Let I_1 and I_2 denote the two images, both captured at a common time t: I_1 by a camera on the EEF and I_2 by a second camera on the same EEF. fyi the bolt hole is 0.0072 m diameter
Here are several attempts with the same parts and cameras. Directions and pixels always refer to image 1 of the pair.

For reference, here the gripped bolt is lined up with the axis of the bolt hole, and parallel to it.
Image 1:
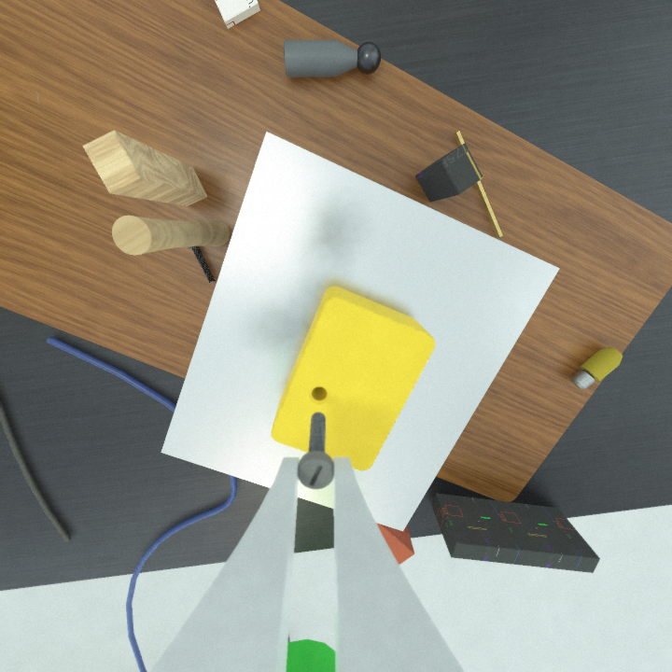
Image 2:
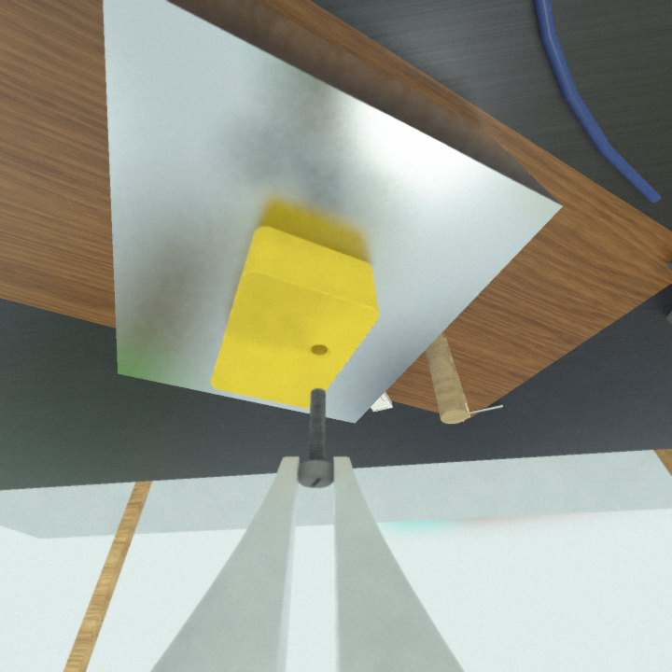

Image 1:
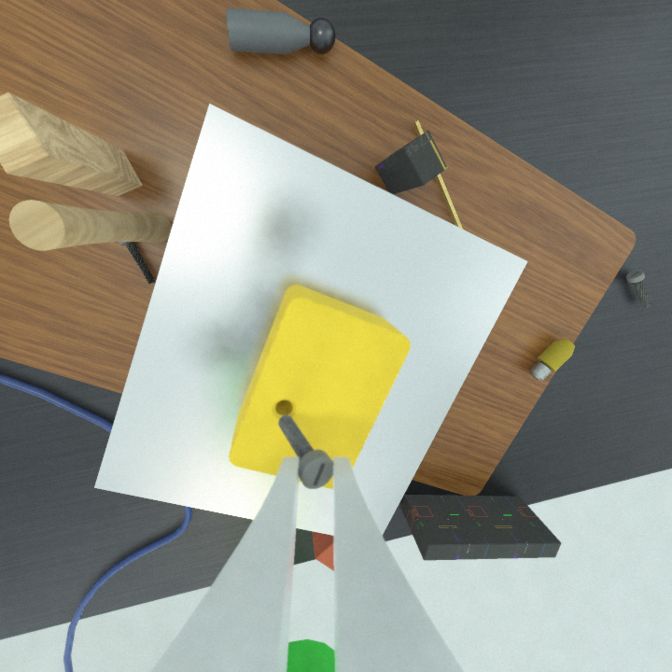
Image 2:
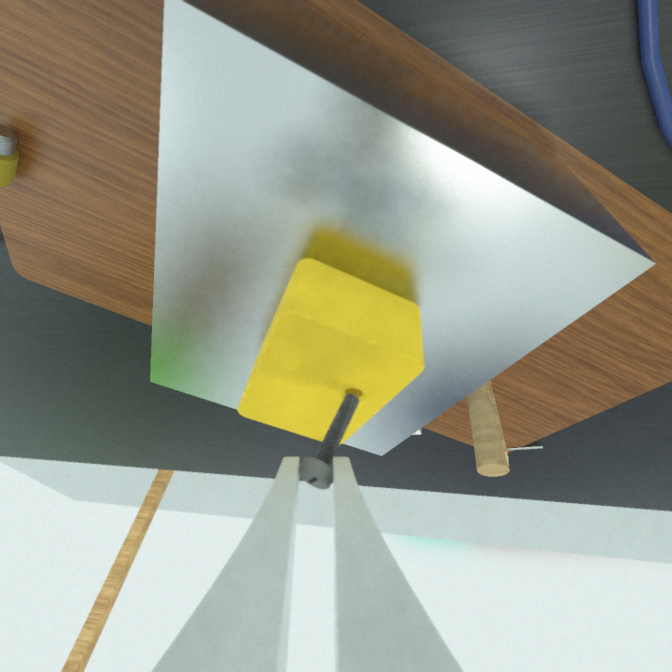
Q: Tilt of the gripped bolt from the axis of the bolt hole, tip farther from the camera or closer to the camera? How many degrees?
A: 0°

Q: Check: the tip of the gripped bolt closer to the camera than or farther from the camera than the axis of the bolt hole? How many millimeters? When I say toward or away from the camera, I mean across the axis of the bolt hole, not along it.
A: 3 mm farther

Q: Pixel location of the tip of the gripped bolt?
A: (285, 421)

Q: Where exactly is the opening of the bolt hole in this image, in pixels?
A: (284, 409)

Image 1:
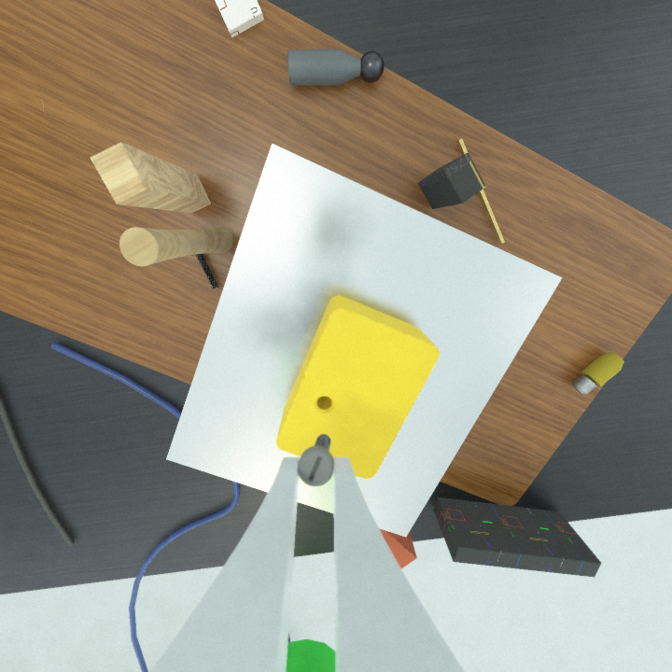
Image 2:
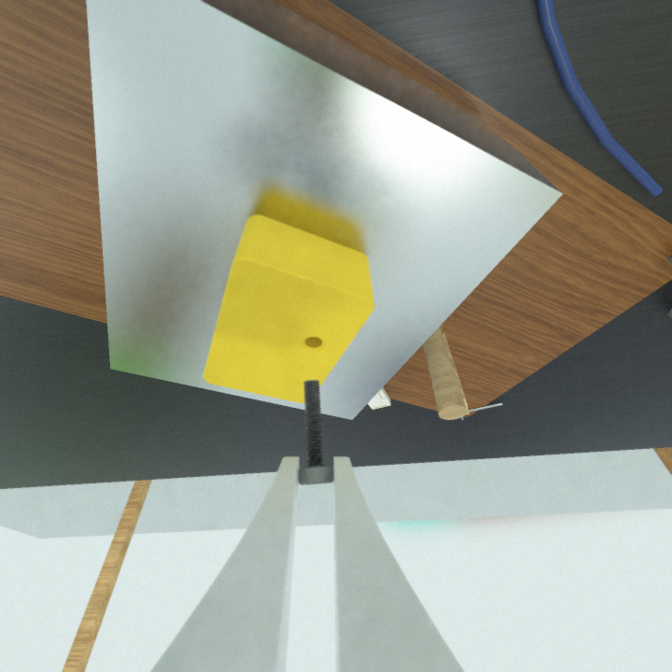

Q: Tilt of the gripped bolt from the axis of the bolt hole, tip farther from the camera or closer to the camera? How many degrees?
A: 20° farther

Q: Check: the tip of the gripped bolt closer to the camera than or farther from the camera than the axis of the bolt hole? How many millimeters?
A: 5 mm farther

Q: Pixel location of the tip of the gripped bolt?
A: (323, 440)

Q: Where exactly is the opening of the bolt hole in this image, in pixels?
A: (324, 404)
